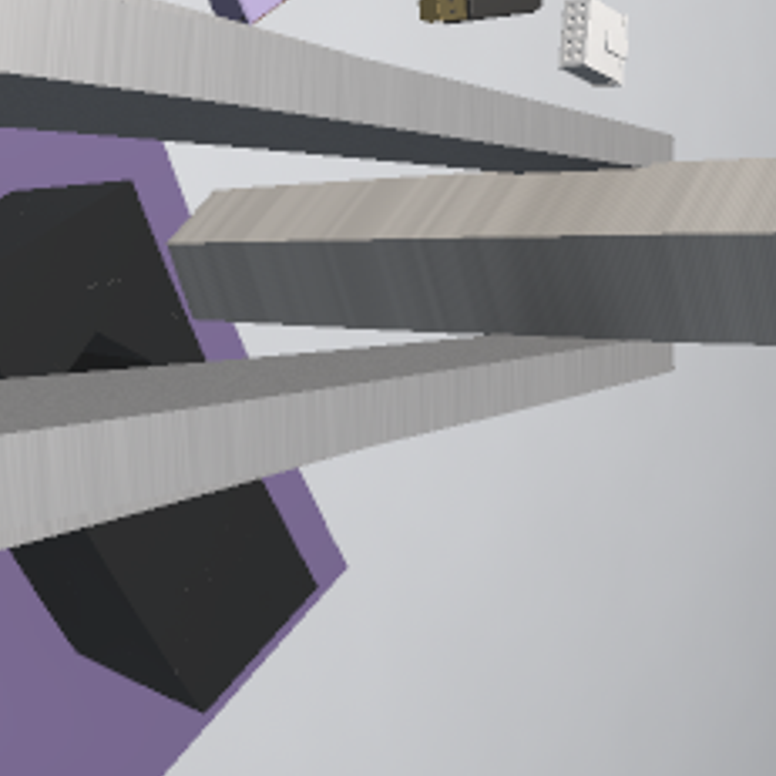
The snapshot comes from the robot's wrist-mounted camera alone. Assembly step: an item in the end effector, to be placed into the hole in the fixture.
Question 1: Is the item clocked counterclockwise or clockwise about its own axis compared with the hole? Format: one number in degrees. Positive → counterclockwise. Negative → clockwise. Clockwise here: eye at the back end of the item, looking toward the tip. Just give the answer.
-4

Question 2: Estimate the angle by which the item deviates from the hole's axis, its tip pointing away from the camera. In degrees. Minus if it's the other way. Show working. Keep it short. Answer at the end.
If it were straight, the item would be seen about 38° from end-on
It's seen about 38° from end-on
Its back end leans 38 - 38 = 0°
=> 0

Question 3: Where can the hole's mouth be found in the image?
[107, 394]

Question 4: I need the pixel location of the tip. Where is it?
[214, 258]

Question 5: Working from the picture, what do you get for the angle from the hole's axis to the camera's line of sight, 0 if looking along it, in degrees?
33°

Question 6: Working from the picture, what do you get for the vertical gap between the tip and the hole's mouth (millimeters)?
27.9 mm

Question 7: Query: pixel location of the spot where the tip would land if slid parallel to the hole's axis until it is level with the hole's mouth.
[108, 258]

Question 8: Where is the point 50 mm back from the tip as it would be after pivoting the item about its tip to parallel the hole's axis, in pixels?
[500, 260]
